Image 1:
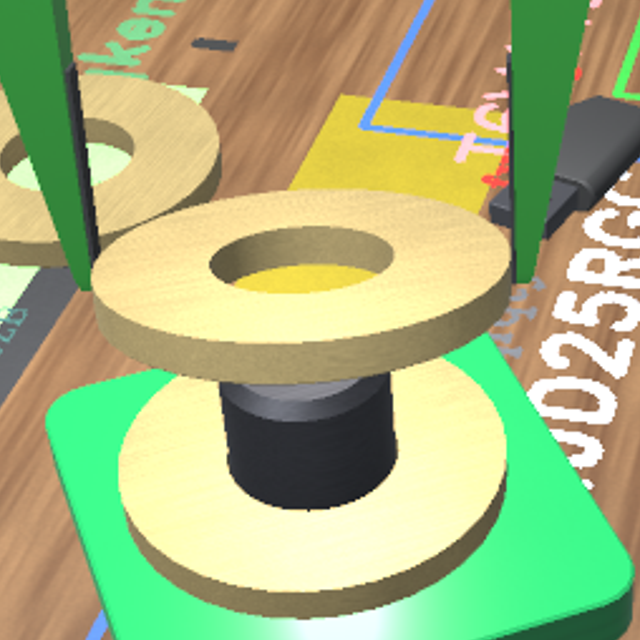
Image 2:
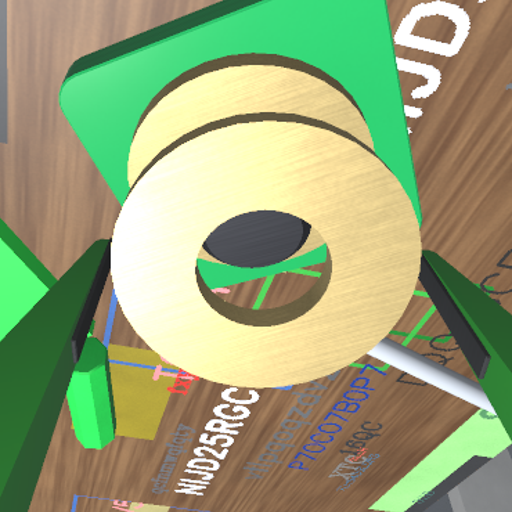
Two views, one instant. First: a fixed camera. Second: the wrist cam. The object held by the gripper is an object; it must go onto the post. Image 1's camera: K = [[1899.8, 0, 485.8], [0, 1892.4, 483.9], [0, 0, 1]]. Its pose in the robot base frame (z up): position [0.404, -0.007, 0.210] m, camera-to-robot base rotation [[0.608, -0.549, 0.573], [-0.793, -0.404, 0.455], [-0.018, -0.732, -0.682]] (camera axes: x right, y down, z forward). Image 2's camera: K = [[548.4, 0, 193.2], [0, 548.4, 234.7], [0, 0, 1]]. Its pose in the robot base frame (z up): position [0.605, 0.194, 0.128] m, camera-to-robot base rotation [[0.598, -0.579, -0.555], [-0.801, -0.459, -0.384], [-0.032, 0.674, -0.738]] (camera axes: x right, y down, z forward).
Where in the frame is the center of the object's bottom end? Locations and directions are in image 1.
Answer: (305, 298)
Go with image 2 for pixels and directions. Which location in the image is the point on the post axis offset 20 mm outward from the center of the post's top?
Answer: (258, 308)
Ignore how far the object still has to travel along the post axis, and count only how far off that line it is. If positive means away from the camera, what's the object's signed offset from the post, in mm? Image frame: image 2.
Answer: -1.7 mm
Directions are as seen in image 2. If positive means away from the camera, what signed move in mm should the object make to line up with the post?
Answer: +1.7 mm
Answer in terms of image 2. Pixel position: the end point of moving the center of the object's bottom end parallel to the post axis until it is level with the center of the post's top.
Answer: (258, 227)
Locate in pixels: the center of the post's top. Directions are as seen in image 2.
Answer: (253, 233)
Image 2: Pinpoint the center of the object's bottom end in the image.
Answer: (261, 256)
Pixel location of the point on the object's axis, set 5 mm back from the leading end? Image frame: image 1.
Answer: (302, 264)
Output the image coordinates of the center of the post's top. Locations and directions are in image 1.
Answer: (302, 353)
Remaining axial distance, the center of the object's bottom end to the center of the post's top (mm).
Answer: 8.3 mm
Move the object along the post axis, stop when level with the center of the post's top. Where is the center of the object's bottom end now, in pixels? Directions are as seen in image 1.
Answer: (310, 345)
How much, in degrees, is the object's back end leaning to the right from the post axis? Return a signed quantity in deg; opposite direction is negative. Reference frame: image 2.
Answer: 1
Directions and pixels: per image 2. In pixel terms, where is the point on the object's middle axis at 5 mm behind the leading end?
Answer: (262, 269)
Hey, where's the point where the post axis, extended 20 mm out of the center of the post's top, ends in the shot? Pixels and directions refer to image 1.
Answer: (289, 236)
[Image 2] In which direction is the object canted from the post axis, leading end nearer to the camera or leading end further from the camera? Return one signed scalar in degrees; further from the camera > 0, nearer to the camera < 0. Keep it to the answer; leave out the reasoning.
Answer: 15
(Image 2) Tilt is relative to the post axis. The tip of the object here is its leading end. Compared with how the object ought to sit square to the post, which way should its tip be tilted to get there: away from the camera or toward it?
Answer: Toward it
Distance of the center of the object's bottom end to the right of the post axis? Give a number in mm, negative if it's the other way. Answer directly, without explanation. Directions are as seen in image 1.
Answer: 1.2
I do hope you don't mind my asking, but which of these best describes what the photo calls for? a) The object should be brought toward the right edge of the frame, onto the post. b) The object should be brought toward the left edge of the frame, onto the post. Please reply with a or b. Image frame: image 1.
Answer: b
